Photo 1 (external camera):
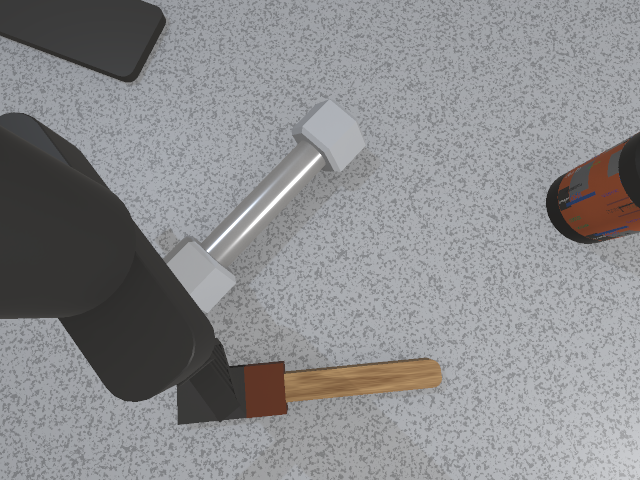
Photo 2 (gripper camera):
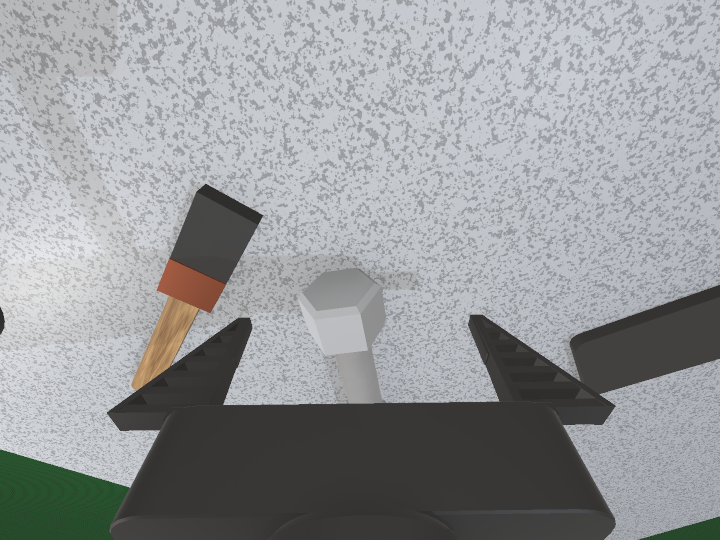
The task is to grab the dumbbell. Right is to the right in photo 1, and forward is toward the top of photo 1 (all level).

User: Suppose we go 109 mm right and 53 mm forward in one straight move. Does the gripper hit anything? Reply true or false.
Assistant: false
